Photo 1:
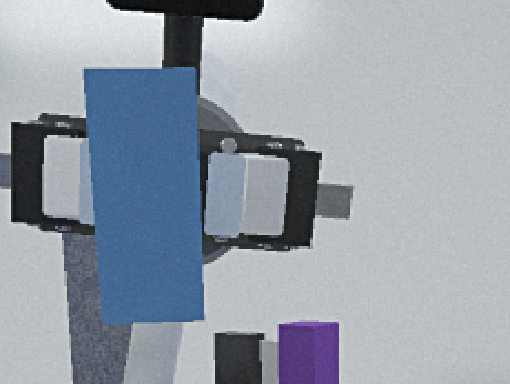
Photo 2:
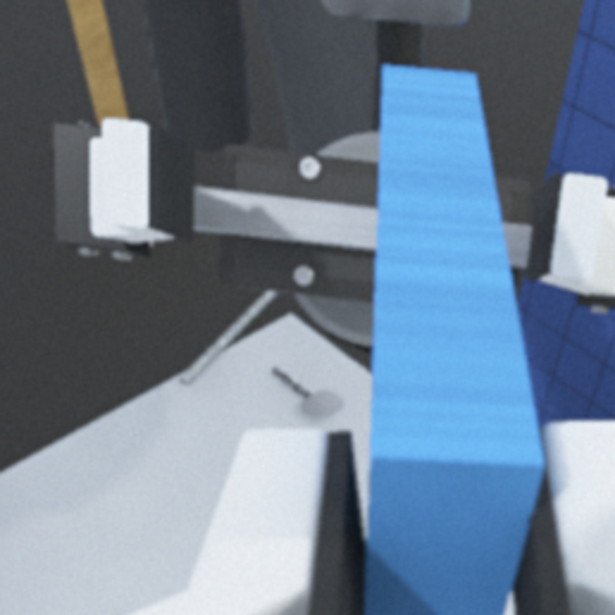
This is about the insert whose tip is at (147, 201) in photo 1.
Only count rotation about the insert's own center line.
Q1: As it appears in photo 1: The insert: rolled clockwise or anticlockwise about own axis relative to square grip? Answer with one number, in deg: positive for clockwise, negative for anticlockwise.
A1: -6
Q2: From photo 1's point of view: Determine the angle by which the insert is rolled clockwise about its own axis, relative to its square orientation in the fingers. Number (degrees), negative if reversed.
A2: -6
